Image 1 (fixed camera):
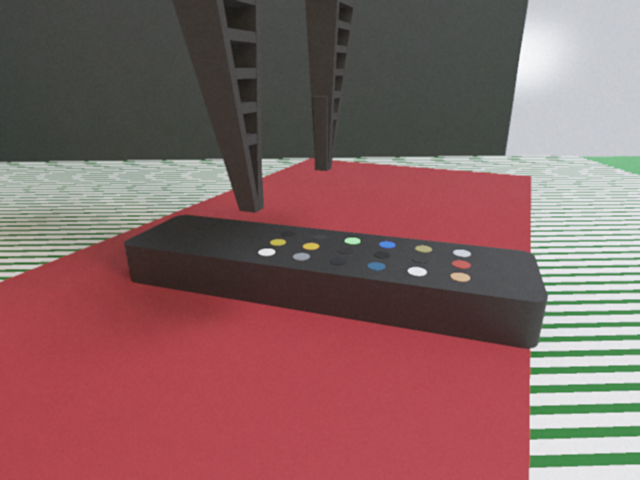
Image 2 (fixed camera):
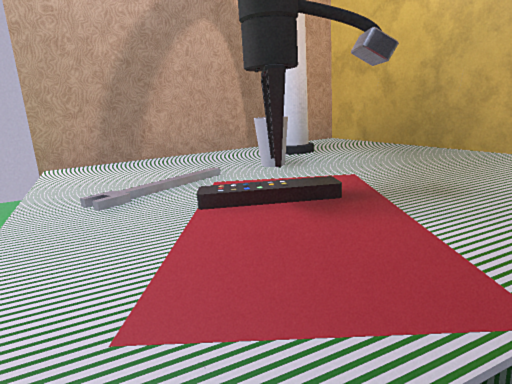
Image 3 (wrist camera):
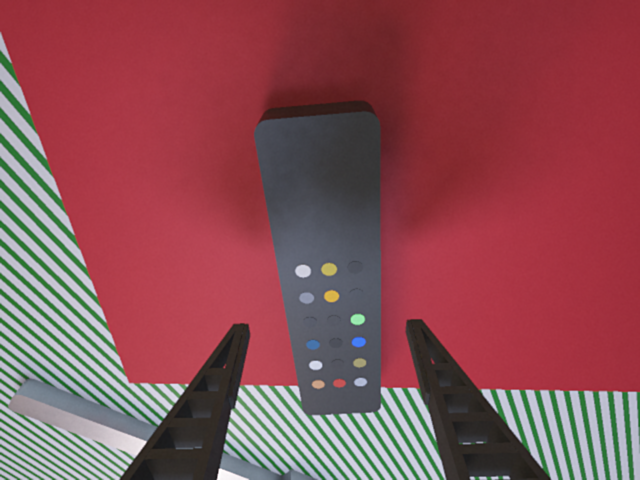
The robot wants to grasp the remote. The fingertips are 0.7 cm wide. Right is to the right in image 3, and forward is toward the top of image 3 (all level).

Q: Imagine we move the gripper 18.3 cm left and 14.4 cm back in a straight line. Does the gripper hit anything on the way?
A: No
